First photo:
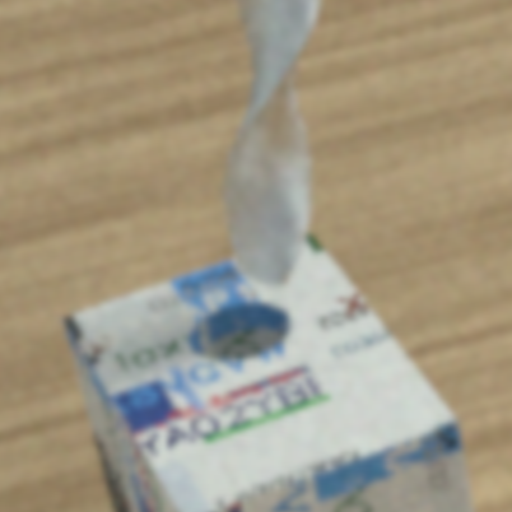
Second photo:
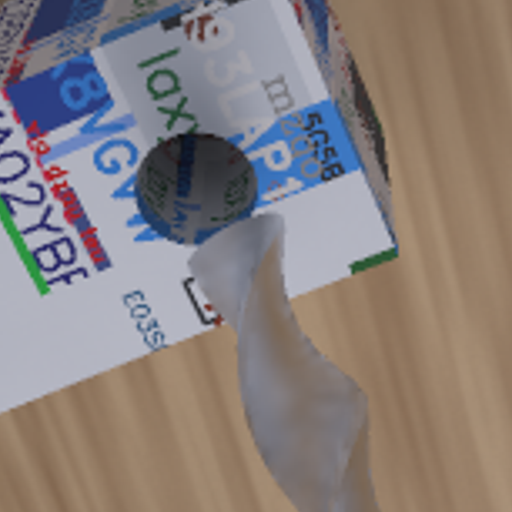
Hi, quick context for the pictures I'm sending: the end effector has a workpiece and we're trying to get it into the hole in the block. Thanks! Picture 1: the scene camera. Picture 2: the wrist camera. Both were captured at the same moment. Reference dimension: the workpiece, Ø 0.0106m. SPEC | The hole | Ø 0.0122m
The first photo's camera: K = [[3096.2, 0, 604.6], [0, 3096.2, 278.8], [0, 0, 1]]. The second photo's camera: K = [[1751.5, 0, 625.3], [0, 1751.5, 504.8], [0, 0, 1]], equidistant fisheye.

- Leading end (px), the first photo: (263, 273)
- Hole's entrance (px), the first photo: (240, 331)
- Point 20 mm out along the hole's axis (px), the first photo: (207, 187)
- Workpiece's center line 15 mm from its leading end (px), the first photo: (269, 150)
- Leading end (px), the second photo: (236, 243)
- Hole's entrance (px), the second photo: (196, 190)
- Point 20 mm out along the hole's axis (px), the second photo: (185, 282)
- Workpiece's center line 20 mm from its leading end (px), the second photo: (292, 377)
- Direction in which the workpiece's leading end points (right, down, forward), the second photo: [-0.40, -0.69, 0.60]
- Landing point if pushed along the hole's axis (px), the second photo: (237, 221)
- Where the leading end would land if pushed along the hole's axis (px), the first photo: (271, 308)
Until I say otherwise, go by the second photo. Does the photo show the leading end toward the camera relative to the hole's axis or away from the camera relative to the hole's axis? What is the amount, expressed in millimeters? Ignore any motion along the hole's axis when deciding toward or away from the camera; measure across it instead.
3.0 mm away
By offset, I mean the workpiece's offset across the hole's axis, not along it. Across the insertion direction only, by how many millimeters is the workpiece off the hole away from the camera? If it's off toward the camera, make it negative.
+3.0 mm
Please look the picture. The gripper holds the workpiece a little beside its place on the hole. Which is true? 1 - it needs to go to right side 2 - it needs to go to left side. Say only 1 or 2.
2
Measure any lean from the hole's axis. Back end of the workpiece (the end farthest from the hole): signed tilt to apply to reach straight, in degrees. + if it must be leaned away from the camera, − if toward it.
-11°
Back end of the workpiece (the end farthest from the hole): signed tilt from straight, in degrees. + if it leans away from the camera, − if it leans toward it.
11°
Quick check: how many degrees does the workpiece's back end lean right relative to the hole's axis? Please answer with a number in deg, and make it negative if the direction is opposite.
17
